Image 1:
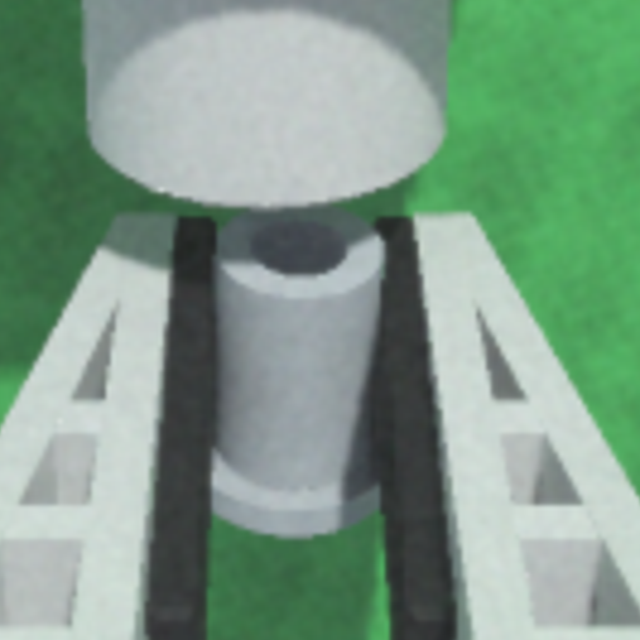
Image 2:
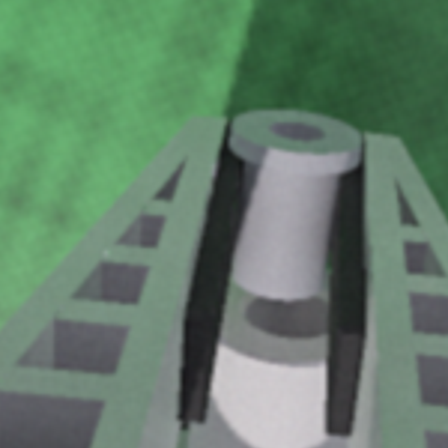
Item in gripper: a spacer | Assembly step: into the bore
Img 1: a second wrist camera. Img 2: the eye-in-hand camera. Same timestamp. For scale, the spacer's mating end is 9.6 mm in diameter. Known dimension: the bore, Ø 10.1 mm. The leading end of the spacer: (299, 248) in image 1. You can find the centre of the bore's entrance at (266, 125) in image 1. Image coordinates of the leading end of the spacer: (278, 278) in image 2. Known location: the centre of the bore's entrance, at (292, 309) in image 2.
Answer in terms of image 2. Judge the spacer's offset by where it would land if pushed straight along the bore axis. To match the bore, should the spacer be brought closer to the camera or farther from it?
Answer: Farther

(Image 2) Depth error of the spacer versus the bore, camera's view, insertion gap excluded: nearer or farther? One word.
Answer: nearer
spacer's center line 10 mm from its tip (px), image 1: (294, 384)
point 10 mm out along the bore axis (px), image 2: (301, 229)

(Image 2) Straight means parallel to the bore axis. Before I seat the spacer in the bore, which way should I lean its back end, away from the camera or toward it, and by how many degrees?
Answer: Toward the camera, by 6 degrees.
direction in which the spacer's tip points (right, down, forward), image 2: [-0.14, 0.92, 0.37]

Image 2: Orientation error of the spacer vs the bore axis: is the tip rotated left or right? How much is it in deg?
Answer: 1° left
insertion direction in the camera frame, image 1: [0.00, -0.88, -0.47]
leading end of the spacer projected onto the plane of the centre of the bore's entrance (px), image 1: (299, 155)
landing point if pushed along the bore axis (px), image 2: (273, 326)
